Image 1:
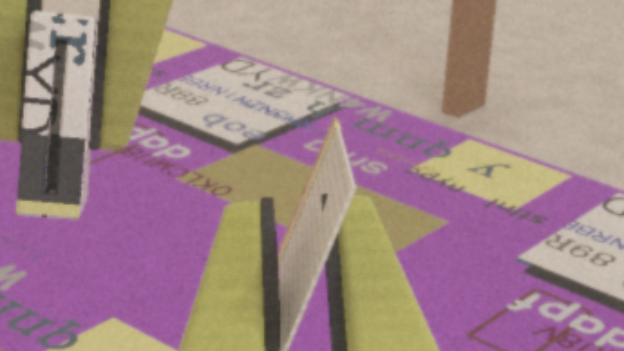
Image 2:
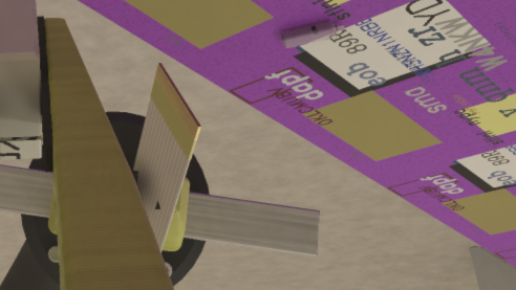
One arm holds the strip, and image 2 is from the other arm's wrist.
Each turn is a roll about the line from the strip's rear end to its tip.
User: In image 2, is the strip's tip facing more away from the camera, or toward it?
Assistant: toward
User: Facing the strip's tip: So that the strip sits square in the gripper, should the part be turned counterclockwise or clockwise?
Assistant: clockwise
